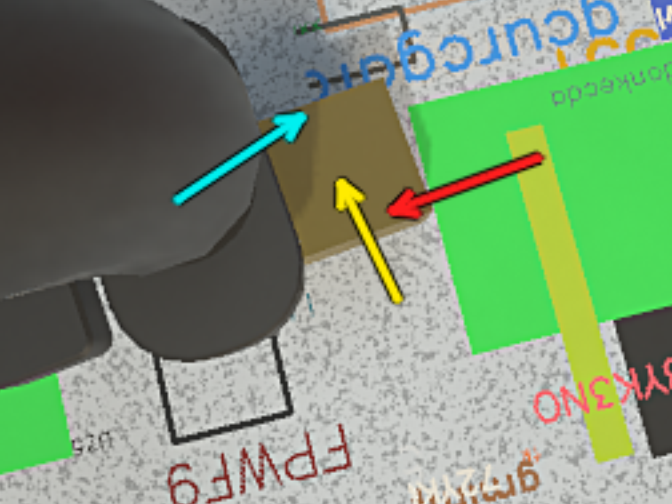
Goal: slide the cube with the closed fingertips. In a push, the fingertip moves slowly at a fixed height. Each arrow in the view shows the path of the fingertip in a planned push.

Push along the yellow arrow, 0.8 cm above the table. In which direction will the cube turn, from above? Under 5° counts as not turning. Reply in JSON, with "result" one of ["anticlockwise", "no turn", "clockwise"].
{"result": "no turn"}
